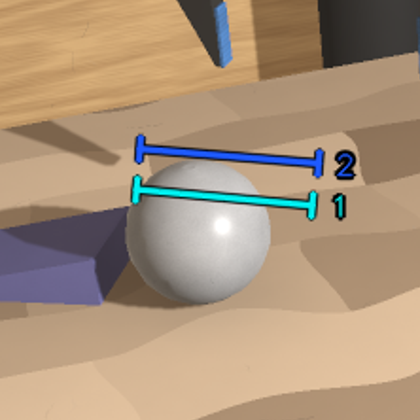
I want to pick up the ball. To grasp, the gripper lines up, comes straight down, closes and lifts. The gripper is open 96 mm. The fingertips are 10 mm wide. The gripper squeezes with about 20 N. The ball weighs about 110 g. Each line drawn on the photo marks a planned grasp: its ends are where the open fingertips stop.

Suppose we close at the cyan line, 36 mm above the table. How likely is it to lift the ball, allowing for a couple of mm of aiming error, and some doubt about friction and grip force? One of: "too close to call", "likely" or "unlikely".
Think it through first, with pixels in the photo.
Open fingertips: (136, 189) and (312, 205)
Way in: clear.
The fingers overlap it by 18 mm from their tips.
They only catch its edge, so the first finger pushes it aside.
Answer: unlikely
